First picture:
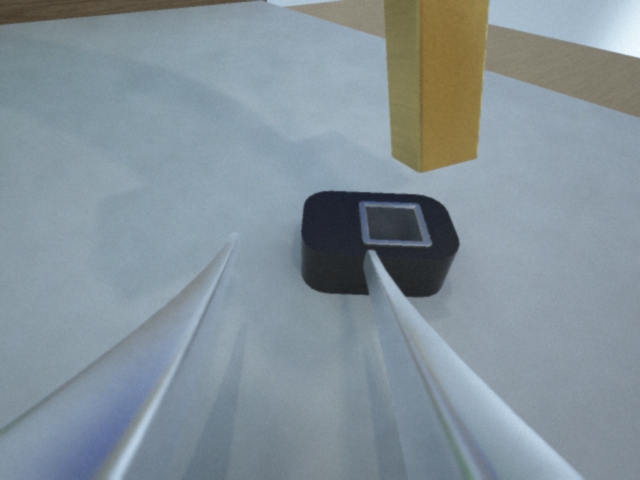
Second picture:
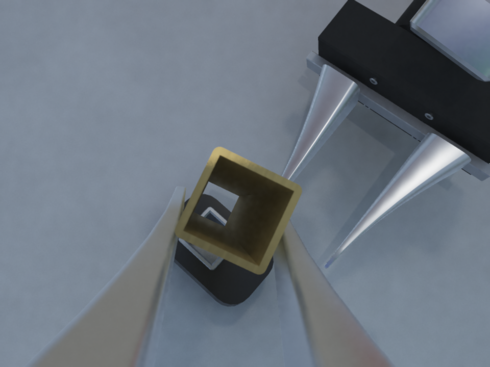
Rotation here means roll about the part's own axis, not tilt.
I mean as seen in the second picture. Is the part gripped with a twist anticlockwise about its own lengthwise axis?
no

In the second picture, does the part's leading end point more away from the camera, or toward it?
away
